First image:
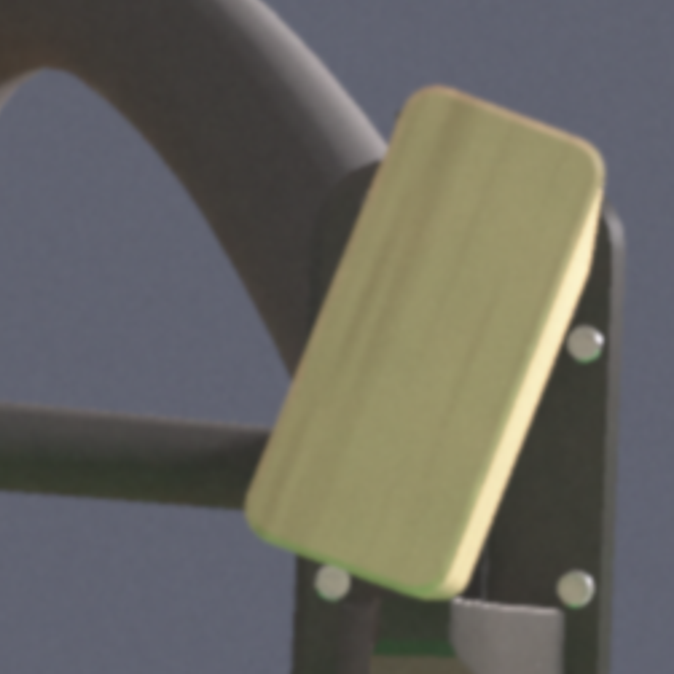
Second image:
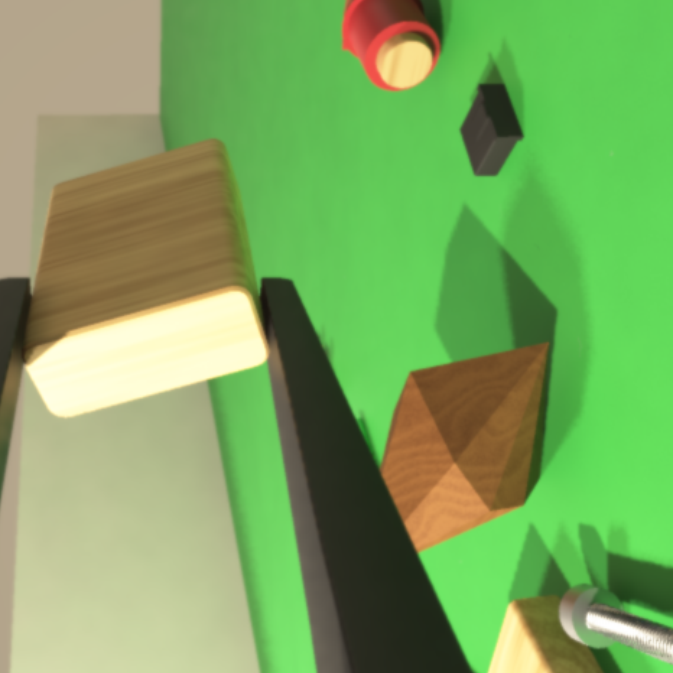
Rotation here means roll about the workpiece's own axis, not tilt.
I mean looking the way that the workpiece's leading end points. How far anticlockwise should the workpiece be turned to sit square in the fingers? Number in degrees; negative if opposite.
-19
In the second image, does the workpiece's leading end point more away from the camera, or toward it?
away
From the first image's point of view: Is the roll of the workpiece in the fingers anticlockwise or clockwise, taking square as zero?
clockwise
